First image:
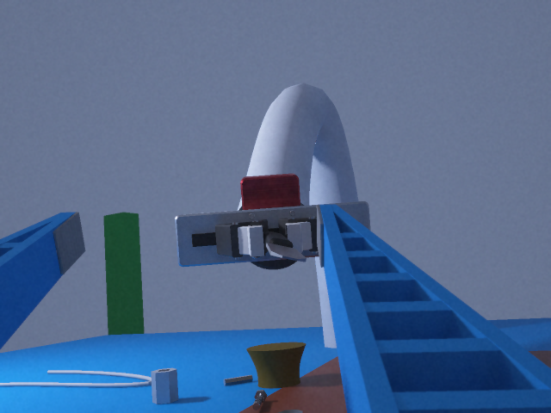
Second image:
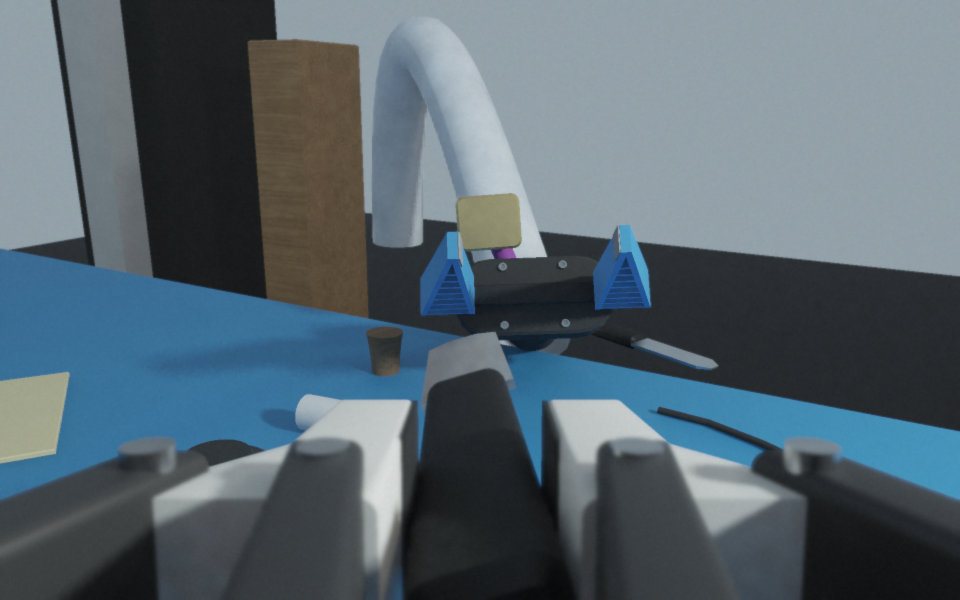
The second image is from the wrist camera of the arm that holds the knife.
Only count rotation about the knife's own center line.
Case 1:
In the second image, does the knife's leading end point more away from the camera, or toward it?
Away
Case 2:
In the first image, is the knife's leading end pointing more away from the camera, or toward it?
Toward
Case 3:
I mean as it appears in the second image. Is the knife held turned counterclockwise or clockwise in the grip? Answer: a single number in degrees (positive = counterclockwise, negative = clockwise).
+16
